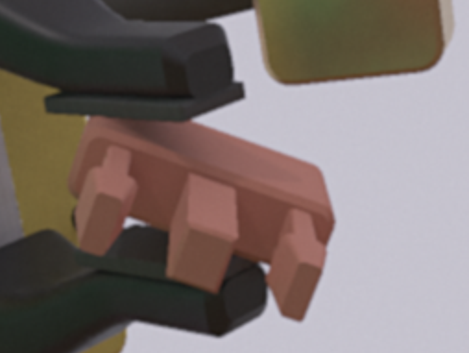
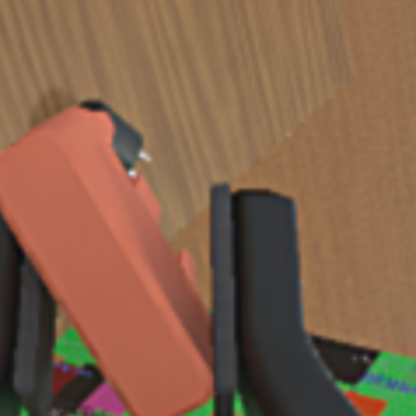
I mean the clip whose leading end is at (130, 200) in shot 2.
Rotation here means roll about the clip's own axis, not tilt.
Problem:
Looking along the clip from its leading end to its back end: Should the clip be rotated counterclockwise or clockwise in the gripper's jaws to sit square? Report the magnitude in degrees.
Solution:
29° counterclockwise

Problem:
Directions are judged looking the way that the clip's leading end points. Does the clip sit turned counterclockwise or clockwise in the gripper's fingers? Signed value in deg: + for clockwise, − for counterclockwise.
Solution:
-29

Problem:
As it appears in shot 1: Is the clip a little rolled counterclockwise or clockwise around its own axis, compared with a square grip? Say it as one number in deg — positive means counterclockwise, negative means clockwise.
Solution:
-29
